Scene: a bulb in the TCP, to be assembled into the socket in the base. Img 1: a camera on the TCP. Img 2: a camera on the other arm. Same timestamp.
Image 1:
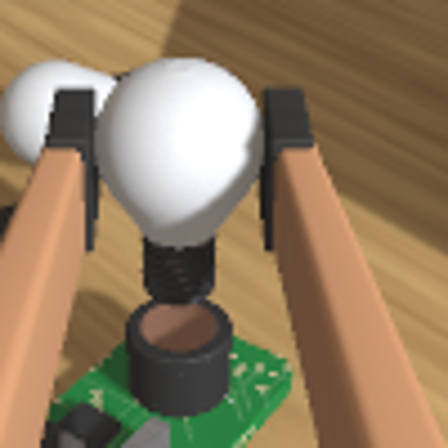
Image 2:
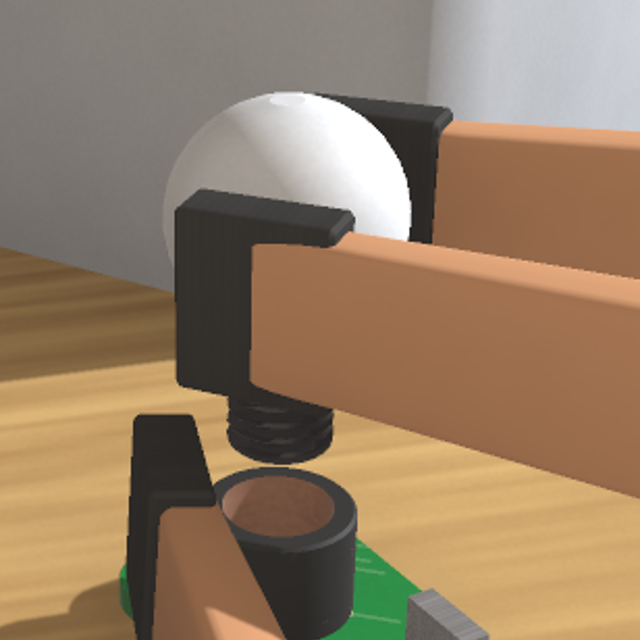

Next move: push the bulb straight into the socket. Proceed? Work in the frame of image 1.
Yes. It's lined up and straight, so slide it straight in.
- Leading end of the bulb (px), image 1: (179, 285)
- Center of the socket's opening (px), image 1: (179, 325)
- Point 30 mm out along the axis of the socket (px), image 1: (179, 174)
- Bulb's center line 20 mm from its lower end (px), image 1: (179, 181)
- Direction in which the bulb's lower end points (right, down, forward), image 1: [0.00, 0.90, 0.43]
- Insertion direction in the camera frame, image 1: [0.00, 0.90, 0.43]
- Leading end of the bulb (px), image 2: (279, 439)
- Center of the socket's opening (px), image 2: (278, 505)
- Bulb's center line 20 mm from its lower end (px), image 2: (283, 276)
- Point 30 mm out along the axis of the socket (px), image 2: (283, 266)
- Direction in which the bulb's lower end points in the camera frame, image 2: [0.07, 0.89, 0.46]
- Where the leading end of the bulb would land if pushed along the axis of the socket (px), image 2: (278, 505)
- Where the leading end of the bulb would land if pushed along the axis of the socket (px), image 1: (179, 325)
